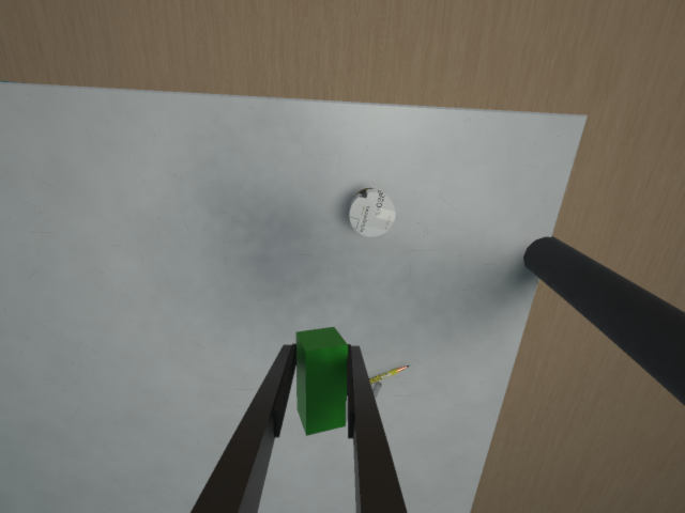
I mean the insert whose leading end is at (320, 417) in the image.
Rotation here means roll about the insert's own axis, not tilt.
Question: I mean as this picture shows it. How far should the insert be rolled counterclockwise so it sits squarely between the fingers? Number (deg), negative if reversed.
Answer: -20
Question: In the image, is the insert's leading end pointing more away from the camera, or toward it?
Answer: Away
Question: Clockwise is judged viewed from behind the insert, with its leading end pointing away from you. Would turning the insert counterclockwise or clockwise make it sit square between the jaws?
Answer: Clockwise
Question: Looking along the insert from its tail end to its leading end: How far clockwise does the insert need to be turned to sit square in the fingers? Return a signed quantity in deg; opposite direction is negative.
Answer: 20
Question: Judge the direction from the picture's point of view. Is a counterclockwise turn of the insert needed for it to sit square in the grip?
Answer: No
